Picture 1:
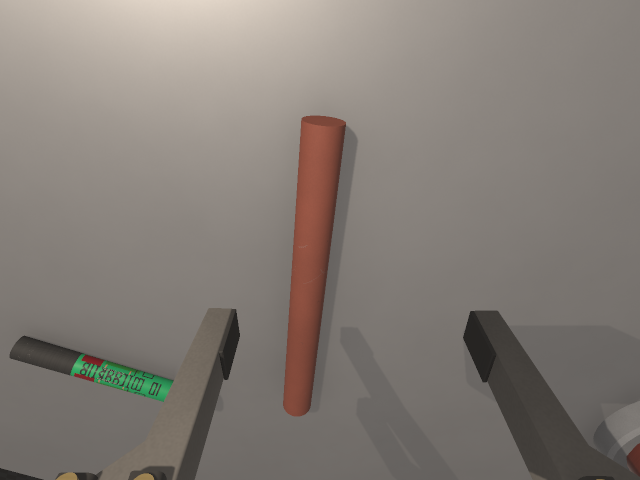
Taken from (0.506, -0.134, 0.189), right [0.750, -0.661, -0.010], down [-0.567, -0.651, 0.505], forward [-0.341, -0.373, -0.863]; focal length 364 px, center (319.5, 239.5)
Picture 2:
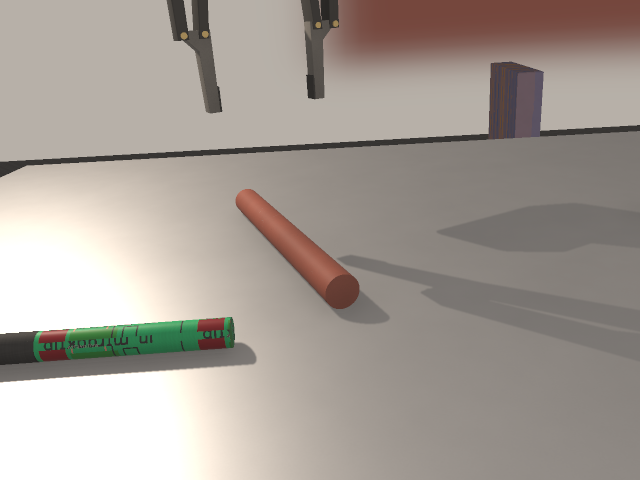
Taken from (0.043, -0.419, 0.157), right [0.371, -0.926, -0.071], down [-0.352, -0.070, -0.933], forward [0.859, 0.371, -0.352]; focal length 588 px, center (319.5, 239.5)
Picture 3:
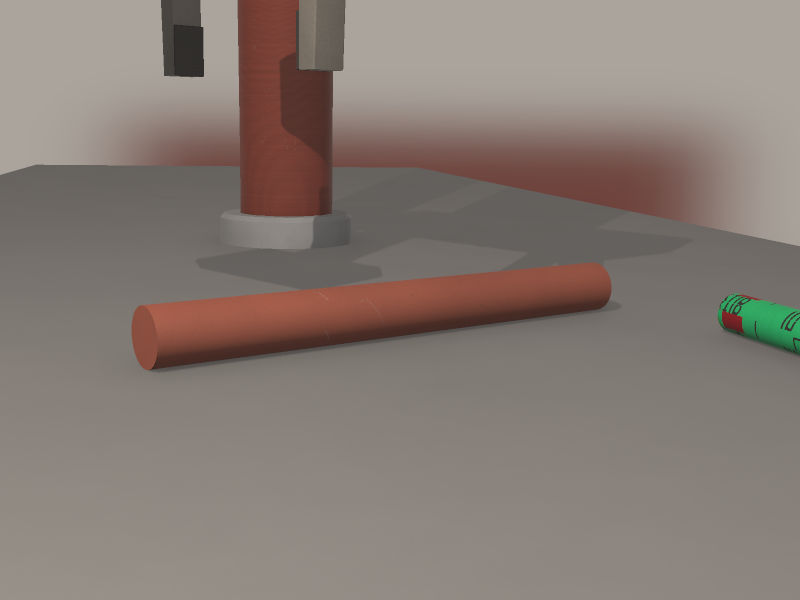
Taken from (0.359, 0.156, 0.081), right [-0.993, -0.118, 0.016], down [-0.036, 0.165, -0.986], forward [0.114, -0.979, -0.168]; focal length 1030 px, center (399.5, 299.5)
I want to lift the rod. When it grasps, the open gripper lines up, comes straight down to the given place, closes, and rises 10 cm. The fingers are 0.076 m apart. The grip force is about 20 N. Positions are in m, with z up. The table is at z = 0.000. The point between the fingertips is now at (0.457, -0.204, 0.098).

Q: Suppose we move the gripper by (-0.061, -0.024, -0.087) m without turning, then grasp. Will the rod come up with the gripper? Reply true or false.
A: true

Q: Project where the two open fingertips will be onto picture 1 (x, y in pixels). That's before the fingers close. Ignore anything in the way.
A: (229, 293) and (352, 294)
